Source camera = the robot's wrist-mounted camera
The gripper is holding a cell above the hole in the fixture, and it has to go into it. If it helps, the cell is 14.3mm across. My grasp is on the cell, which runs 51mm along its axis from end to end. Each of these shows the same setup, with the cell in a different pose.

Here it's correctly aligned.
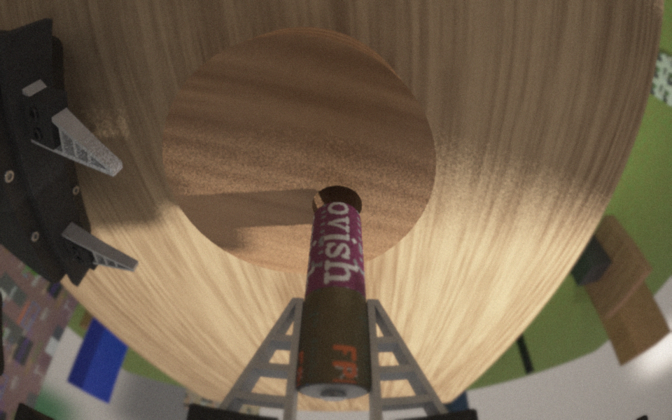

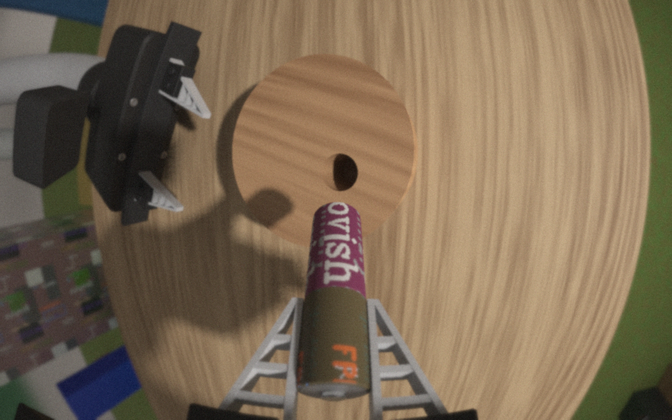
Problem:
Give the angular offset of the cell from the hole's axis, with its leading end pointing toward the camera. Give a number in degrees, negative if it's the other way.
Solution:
-6.2

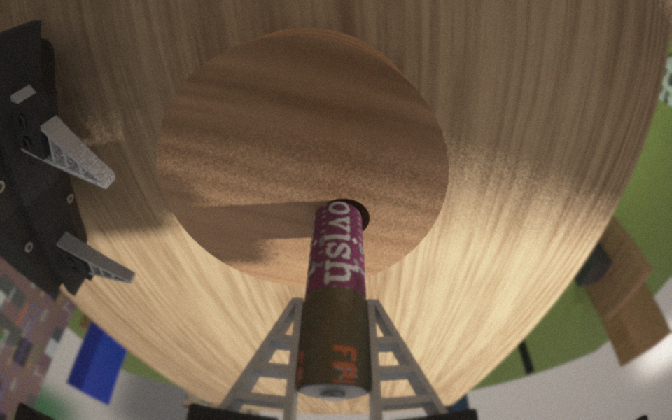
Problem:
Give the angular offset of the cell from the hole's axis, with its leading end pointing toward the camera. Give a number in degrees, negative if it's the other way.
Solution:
0.4

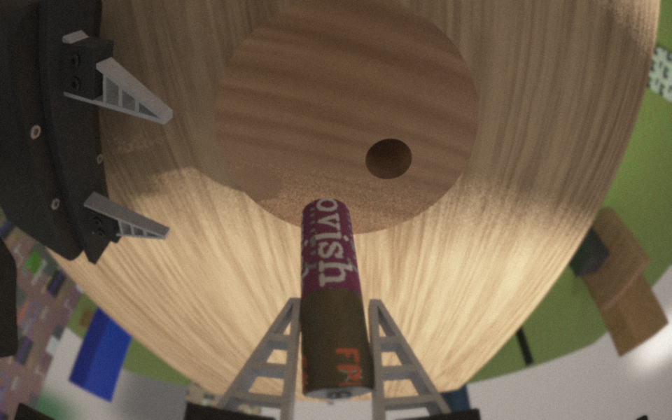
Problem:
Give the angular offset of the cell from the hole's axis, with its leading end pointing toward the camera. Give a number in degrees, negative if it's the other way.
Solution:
3.6

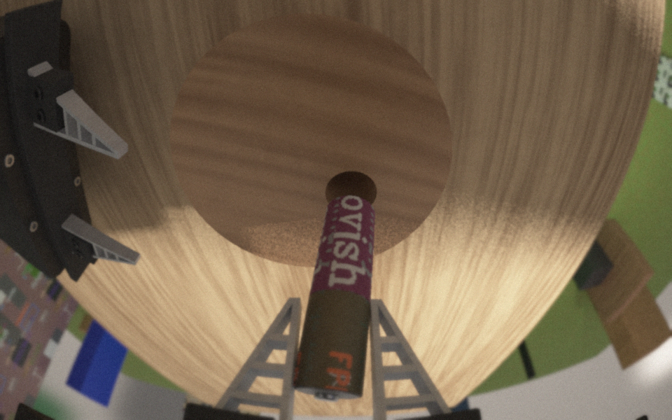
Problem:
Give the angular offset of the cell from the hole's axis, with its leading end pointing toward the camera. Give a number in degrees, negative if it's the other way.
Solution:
7.4
